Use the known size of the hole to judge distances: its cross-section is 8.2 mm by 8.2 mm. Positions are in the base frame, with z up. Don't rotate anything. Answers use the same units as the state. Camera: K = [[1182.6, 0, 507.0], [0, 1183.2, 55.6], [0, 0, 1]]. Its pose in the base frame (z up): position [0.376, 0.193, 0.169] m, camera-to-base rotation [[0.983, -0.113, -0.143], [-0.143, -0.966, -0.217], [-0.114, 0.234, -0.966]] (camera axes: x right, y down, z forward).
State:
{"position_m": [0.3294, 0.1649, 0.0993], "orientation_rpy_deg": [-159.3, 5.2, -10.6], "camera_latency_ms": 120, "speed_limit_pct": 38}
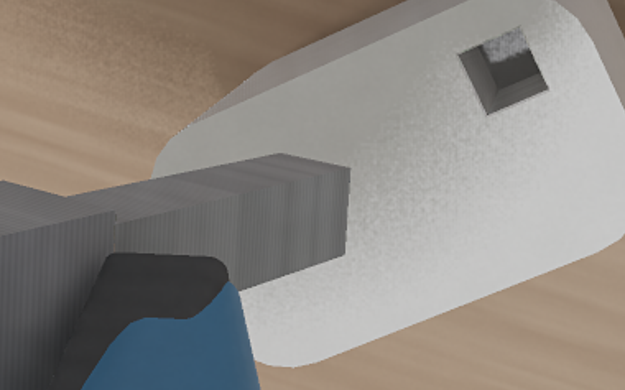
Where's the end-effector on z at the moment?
0.0993
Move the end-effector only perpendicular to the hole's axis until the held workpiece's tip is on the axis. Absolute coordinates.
[0.3420, 0.1654, 0.0993]
